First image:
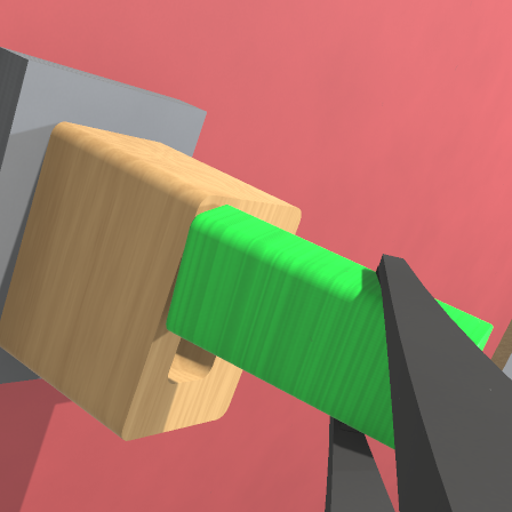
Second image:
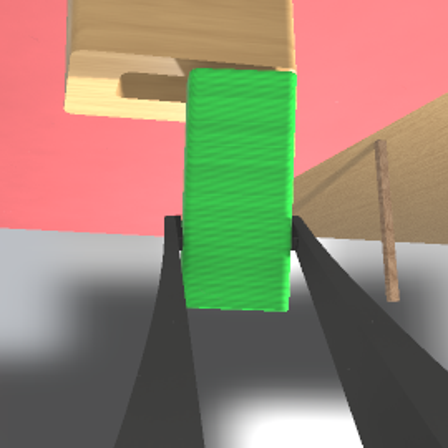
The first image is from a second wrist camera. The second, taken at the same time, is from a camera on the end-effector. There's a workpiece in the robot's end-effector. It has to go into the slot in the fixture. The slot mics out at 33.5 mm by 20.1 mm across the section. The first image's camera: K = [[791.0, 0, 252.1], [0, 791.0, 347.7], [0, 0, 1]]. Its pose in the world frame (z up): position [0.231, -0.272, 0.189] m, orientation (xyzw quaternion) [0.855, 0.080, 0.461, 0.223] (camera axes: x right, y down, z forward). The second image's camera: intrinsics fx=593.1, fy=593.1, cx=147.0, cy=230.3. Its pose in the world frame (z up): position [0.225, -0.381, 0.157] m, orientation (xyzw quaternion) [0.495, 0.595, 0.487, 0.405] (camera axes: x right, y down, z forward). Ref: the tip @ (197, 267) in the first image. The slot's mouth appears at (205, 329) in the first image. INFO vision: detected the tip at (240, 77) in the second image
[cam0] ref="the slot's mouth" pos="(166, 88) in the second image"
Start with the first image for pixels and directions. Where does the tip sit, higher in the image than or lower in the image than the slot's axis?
higher
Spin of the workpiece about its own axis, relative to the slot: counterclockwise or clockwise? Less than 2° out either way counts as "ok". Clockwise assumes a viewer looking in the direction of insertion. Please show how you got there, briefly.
Across its tip, its midline runs from (183, 321) to (212, 209)
Matched to the slot, that would run from (177, 323) to (217, 208)
So it's rolled about 10° counterclockwise
=> counterclockwise
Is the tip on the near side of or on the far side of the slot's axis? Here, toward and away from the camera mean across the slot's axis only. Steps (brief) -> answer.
The first image: tip at (197, 267), slot at (205, 329)
The second image: tip at (240, 77), slot at (166, 88)
Let g be the gap along the axis, d the offset away from the first image's camera, and s the offset downward in the first image
s ≈ -13.2 mm
In the first image it looks -10.2 mm out along the axis: 0.85 g + 0.53 d + 0.02 s = -10.2
In the second image it looks 23.2 mm across the axis (right is positive): -0.53 d - 0.85 s = 23.2
Solving: g = 2.4 mm, d = -22.6 mm
=> near side
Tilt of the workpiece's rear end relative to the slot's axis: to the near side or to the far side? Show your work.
If it were straight, the workpiece would be seen about 55° from end-on
It's seen about 66° from end-on
Its rear end leans 66 - 55 = 11° to the far side, so its tip points to the near side
=> far side
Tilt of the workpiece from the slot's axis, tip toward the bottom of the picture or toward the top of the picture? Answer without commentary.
down
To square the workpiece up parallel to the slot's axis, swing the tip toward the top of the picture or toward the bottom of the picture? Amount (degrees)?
up, 3°
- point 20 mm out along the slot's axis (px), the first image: (259, 362)
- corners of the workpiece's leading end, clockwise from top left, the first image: (192, 216), (230, 203), (201, 311), (163, 331)
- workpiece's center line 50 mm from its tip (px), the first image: (371, 353)
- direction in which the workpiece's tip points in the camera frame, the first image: [-0.85, -0.44, 0.31]
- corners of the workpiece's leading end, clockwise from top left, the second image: (191, 67), (297, 71), (284, 87), (187, 83)
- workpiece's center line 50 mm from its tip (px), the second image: (234, 235)
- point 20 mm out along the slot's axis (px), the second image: (167, 145)
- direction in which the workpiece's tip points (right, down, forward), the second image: [0.04, -1.00, 0.01]
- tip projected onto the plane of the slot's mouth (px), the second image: (239, 70)
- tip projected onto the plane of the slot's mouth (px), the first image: (190, 263)
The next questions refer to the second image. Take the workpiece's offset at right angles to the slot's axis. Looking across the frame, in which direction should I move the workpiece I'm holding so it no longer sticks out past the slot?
To the left.
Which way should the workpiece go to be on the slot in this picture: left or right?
left
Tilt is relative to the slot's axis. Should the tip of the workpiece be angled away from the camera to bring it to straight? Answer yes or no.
yes
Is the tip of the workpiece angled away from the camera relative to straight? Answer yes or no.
no
